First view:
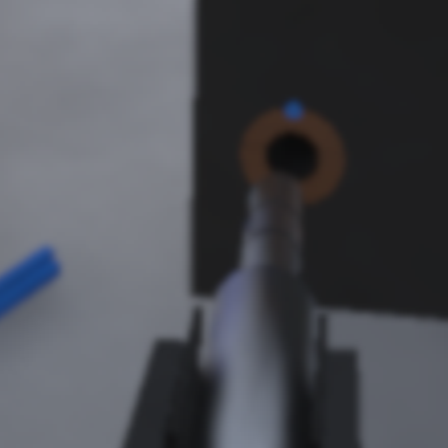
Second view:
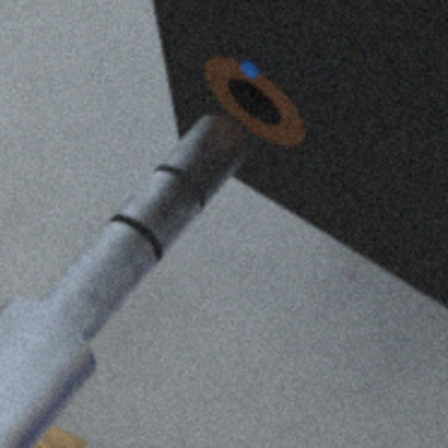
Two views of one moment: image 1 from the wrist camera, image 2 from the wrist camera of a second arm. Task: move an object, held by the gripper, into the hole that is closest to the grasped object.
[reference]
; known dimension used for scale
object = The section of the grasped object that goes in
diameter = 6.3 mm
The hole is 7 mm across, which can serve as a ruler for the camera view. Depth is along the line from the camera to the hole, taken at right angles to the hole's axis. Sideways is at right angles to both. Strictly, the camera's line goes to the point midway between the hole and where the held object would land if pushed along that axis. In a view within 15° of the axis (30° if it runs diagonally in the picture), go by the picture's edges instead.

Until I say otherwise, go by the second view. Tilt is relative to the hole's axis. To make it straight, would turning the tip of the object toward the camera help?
Yes
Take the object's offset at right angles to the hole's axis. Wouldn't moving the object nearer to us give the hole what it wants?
Yes
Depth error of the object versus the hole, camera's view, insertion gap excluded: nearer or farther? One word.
farther
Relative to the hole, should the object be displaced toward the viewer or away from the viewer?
Toward the viewer
